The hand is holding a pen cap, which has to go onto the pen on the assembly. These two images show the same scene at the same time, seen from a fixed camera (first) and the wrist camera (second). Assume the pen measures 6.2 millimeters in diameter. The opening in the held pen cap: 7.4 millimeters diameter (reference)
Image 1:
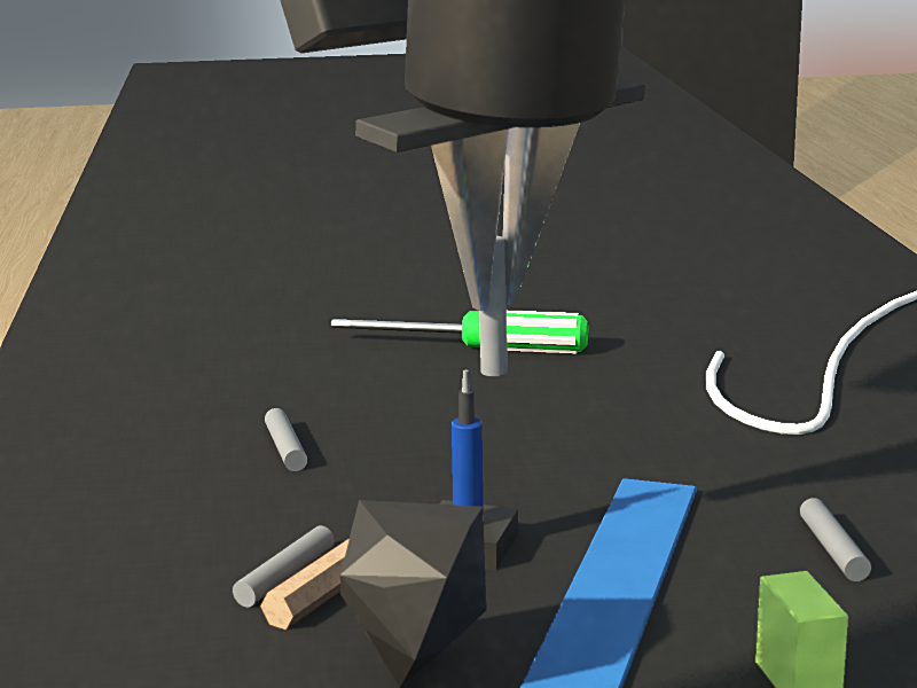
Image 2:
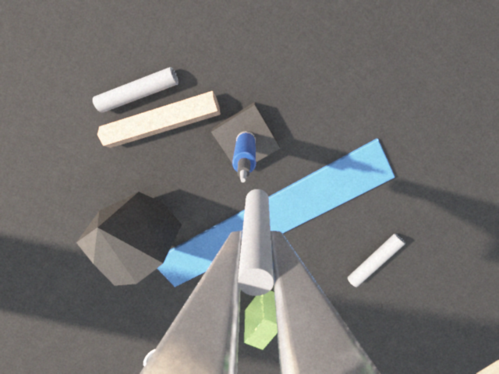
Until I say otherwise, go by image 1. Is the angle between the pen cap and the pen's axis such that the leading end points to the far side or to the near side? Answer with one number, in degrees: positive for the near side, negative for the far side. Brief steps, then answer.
If it were straight, the pen cap would be seen about 69° from end-on
It's seen about 68° from end-on
Its rear end leans 69 - 68 = 1° to the near side, so its leading end points to the far side
Final answer: -1
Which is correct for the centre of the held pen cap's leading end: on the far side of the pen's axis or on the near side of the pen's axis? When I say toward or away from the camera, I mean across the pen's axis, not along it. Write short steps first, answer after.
Image 1: leading end at (494, 372), pen at (465, 370)
Image 2: leading end at (257, 199), pen at (242, 180)
Let g be the gap along the axis, d the offset away from image 1's camera, and s the offset to the right in image 1
s ≈ 10.6 mm
In image 1 it looks -0.6 mm out along the axis: 0.94 g + 0.35 d = -0.6
In image 2 it looks 7.8 mm out along the axis: 0.4 g - 0.73 d + 0.55 s = 7.8
Solving: g = 0.3 mm, d = -2.5 mm
Final answer: near side
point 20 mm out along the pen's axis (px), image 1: (464, 319)
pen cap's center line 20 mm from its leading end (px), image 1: (493, 321)
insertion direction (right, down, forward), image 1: [0.02, 0.94, 0.33]
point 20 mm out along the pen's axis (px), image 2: (241, 202)
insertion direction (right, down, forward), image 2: [0.01, -0.42, 0.91]
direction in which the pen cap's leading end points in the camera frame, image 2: [0.04, -0.42, 0.91]
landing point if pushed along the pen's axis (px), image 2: (257, 198)
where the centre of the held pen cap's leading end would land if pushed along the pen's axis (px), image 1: (494, 372)
